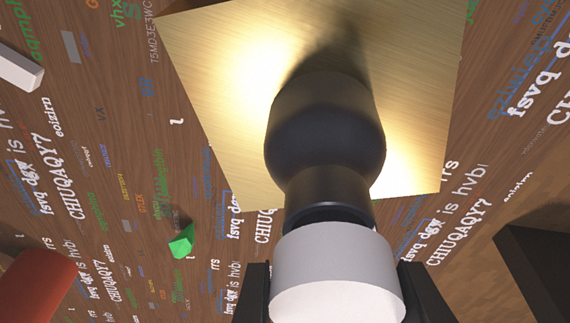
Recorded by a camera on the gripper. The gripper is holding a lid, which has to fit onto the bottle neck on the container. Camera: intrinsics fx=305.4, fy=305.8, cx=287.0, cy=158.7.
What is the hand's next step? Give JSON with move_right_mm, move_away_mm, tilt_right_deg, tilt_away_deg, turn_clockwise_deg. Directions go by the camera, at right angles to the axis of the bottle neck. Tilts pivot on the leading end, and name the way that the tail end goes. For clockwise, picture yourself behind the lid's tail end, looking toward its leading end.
{"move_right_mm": -0.2, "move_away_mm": 0.1, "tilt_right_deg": 0, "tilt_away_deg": 0, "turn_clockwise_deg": 0}
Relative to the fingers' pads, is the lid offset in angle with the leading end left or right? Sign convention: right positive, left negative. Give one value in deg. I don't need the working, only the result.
3
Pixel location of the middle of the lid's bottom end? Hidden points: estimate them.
(331, 257)
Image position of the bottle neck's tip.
(329, 235)
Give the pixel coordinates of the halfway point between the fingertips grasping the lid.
(331, 274)
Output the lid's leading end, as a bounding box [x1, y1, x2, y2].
[273, 220, 391, 286]
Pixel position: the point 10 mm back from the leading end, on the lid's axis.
(333, 288)
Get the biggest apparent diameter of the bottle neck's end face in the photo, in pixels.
91 px
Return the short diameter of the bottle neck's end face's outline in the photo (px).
55 px
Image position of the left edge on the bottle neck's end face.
(284, 236)
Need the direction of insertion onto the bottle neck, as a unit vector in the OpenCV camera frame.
[0.05, -0.65, 0.76]
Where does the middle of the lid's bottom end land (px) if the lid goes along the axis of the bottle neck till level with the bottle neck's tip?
(329, 234)
